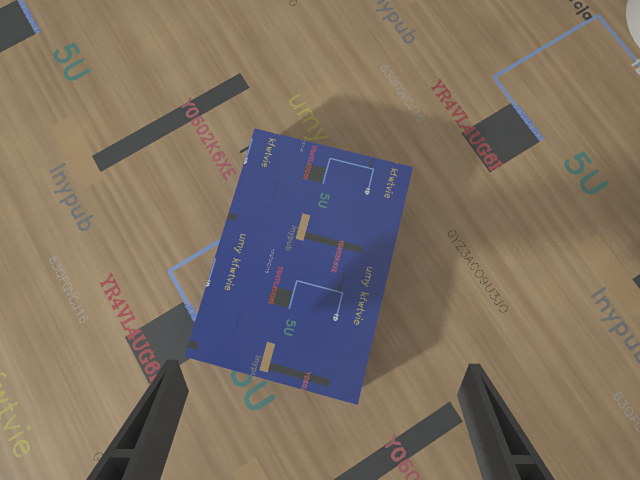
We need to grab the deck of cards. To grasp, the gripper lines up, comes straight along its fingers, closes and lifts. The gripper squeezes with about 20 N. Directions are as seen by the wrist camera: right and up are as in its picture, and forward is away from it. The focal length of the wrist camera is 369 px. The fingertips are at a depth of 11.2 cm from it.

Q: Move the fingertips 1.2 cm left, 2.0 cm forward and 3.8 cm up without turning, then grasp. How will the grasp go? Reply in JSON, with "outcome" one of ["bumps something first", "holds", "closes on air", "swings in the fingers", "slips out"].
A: {"outcome": "closes on air"}
